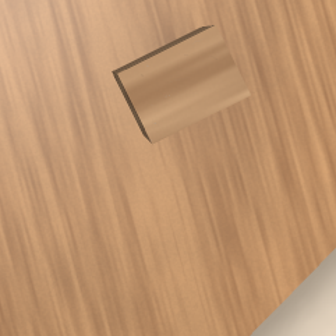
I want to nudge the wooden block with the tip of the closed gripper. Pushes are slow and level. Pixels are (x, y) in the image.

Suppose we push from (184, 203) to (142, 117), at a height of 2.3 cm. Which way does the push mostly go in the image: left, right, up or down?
up

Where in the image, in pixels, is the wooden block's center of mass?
(178, 82)

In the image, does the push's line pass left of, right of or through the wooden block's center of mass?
Left of it

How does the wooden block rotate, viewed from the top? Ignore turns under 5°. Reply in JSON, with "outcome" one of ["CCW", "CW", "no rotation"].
{"outcome": "CW"}
